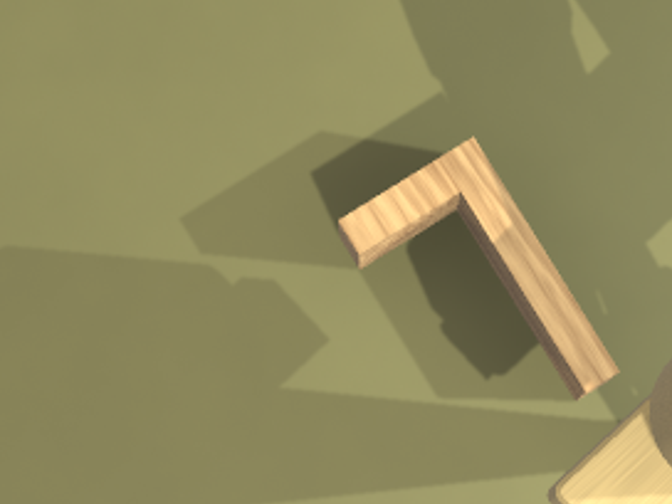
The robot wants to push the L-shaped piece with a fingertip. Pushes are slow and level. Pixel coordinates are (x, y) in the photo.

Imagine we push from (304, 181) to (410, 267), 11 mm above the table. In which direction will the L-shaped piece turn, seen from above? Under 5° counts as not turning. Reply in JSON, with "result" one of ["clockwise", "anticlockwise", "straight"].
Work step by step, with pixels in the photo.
In the photo, it goes mostly right.
The center of mass is at (487, 254).
The push's line passes below the center of mass.
Pushing right, below the center of mass, turns it counterclockwise.
Answer: {"result": "anticlockwise"}
